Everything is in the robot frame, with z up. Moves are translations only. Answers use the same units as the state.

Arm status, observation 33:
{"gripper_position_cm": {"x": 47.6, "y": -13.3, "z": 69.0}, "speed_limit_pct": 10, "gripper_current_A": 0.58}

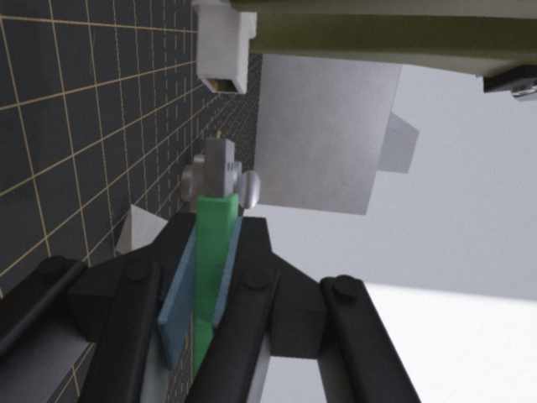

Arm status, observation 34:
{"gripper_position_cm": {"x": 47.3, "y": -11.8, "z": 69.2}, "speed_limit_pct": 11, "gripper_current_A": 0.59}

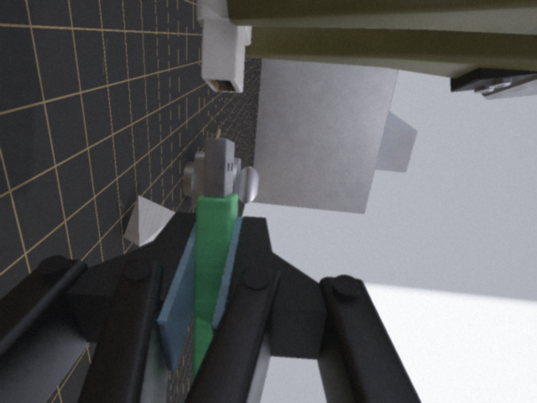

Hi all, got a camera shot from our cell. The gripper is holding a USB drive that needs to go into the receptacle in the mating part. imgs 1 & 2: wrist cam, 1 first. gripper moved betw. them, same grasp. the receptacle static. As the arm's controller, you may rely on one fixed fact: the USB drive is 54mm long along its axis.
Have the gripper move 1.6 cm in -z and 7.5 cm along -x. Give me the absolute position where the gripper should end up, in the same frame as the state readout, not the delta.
{"x": 39.8, "y": -11.8, "z": 67.6}
